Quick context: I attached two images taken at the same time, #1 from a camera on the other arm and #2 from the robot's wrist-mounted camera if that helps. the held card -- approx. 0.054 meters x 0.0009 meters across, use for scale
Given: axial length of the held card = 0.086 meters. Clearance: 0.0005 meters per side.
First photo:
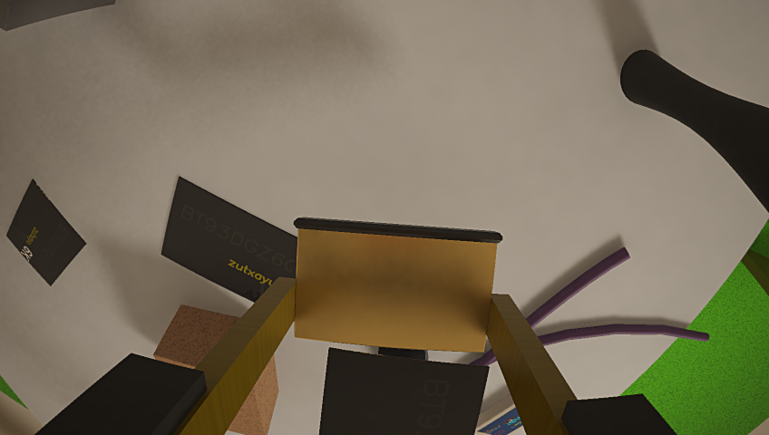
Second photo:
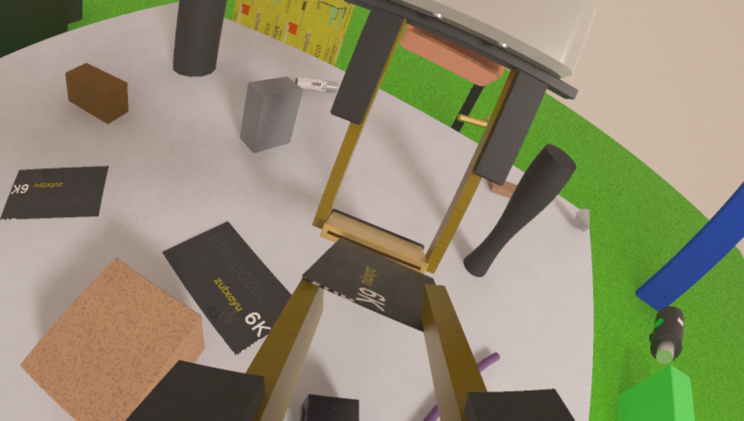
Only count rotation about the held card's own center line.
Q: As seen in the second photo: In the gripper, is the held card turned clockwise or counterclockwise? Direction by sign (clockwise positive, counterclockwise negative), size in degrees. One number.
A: 20
